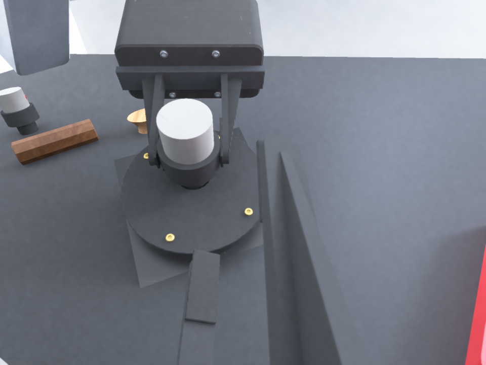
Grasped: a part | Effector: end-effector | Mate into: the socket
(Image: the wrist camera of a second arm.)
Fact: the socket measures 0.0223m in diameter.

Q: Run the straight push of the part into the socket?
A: Yes. It's lined up and straight, so slide it straight in.

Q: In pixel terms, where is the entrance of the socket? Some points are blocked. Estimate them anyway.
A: x=193, y=175

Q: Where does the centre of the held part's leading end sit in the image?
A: x=193, y=175

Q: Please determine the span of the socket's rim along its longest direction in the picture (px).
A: 33

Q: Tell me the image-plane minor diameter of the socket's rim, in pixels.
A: 27

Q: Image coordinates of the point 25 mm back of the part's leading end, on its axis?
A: x=190, y=152

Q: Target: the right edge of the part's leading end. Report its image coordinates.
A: x=209, y=172

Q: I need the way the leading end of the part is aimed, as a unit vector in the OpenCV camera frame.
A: [-0.04, 0.54, 0.84]

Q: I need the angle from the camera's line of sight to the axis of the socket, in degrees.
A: 34

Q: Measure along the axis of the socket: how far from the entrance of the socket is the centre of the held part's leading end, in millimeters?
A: 0 mm

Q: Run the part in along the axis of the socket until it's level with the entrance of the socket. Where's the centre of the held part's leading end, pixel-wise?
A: x=193, y=175

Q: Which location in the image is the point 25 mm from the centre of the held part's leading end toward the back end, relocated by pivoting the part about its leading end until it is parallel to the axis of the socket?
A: x=189, y=152
